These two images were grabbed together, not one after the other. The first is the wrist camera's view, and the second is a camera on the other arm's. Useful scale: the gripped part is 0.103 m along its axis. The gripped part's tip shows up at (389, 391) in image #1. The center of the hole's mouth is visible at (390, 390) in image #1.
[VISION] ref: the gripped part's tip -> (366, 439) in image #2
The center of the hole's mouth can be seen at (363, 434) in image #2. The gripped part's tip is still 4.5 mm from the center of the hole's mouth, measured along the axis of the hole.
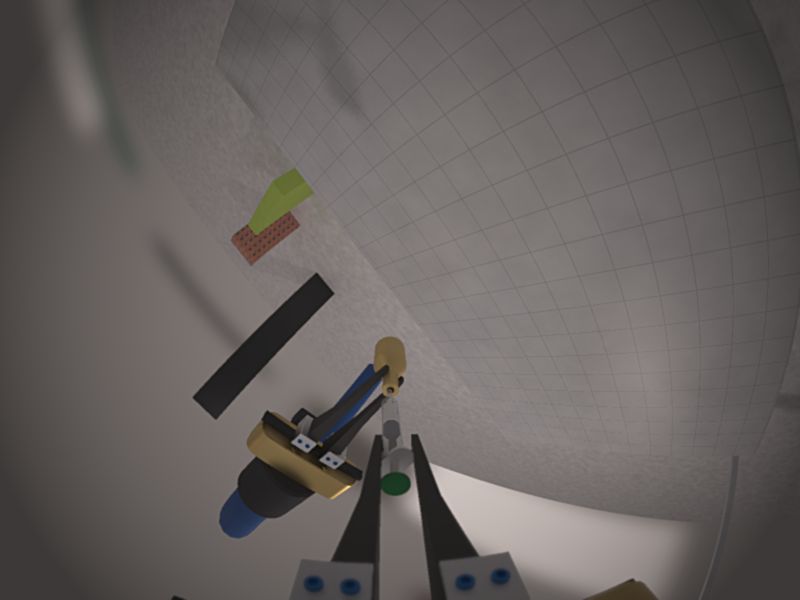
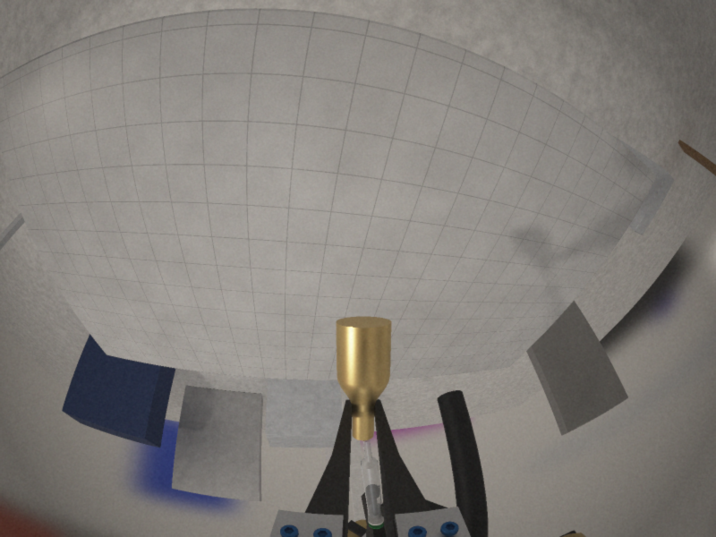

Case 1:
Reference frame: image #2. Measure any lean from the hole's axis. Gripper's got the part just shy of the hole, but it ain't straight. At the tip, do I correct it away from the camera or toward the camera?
Away
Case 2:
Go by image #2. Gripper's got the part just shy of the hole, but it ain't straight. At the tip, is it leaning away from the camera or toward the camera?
Toward
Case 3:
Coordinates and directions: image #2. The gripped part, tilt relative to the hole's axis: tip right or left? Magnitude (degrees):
Left, 5 degrees
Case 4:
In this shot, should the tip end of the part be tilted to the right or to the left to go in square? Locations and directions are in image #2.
It should be tilted to the right.
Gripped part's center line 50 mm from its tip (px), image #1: (391, 425)
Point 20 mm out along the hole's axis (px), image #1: (390, 406)
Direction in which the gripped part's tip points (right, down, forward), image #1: [-0.06, -0.12, 0.99]
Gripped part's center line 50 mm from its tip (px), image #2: (372, 488)
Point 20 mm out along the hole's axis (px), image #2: (362, 460)
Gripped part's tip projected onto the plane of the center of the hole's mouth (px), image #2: (366, 433)
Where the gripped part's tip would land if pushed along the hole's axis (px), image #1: (389, 388)
